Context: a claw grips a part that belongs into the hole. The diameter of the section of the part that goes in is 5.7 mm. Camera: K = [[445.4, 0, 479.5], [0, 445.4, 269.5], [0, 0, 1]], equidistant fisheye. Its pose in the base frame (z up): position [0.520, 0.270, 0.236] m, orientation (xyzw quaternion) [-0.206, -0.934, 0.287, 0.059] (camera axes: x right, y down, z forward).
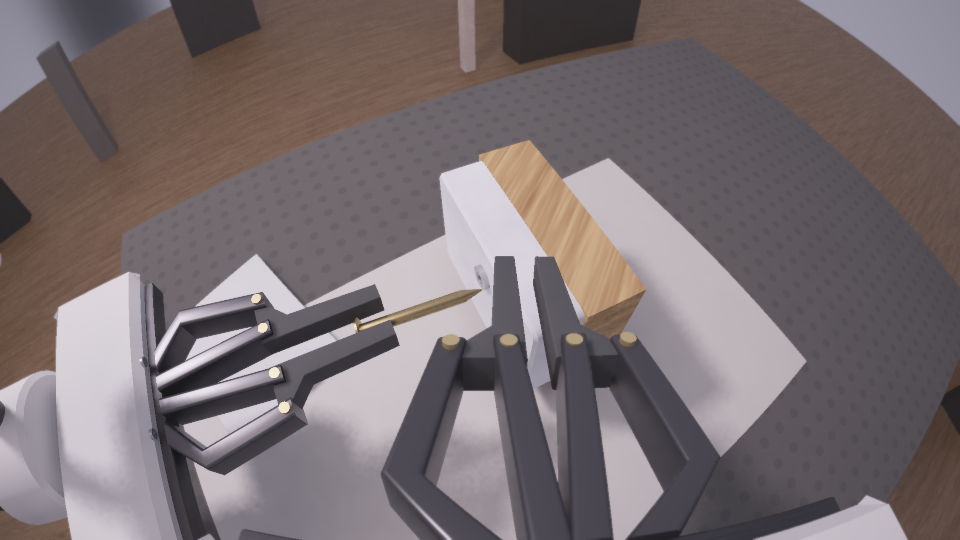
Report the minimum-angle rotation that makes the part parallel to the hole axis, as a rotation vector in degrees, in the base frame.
[0, -7, 7]
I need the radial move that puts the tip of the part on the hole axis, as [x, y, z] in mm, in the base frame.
[0.0, -26.1, -34.6]
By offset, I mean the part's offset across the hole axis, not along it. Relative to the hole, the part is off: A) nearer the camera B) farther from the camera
A
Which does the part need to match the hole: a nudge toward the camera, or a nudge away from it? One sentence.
It needs a nudge away from the camera.
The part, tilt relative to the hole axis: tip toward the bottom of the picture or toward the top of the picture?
down
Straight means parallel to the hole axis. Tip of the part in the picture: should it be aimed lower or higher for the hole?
higher
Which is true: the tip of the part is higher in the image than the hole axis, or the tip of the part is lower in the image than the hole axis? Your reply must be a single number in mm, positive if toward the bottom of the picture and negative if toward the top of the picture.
5.3
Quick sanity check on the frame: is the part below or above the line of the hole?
Below
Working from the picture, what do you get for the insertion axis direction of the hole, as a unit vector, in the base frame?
[-1.00, 0.00, 0.00]
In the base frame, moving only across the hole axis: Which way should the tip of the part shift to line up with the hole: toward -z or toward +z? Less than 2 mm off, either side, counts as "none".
-z
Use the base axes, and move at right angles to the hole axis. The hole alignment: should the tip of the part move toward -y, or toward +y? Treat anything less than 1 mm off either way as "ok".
-y
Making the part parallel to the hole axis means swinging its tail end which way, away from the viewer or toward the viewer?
toward
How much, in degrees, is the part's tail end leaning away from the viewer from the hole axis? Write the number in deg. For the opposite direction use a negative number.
10.0
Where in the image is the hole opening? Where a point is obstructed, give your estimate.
x=479, y=278
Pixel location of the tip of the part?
x=481, y=289
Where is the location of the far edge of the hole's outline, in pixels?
x=478, y=278
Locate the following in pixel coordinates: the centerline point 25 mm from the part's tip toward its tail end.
x=425, y=308
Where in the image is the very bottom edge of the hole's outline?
x=481, y=283
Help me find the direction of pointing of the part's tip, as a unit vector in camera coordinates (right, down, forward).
[0.94, -0.32, 0.05]
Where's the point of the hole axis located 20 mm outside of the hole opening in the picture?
x=443, y=292
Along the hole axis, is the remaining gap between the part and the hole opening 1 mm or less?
no
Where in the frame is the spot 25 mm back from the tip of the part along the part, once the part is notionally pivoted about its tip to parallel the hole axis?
x=426, y=311
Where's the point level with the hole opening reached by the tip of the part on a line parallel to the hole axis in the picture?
x=504, y=280
